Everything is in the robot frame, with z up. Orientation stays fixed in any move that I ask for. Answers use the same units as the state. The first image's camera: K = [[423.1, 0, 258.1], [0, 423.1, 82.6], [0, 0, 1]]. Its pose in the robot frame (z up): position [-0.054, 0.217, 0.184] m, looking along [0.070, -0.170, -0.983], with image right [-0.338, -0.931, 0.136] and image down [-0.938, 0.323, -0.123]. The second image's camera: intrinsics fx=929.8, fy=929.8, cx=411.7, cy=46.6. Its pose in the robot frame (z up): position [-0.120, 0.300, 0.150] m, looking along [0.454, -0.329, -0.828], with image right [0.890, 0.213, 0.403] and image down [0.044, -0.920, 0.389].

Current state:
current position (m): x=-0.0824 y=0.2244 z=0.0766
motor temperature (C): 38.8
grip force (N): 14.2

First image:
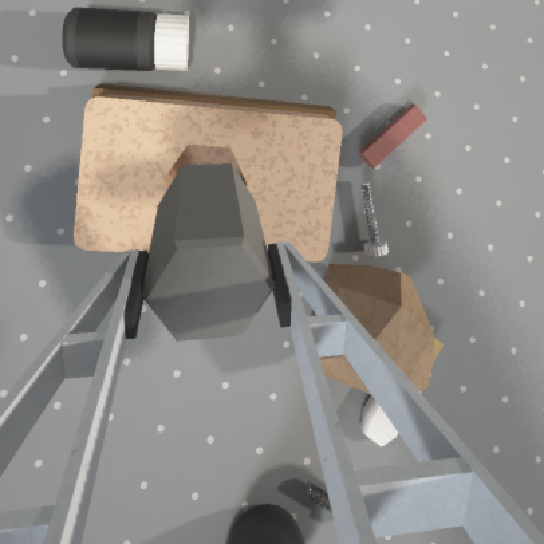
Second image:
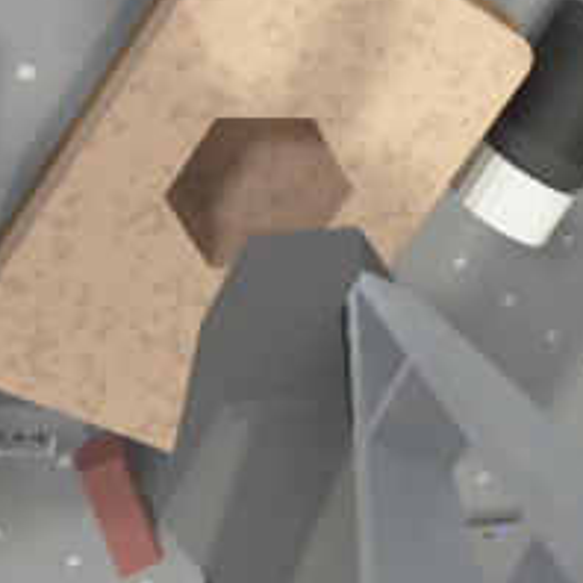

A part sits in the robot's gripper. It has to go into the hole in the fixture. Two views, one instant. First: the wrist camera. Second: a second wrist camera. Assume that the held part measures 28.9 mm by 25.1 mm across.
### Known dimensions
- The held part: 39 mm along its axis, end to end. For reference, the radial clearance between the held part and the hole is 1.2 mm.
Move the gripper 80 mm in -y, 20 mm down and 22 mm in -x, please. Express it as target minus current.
x=-0.0220 y=-0.0800 z=-0.0200
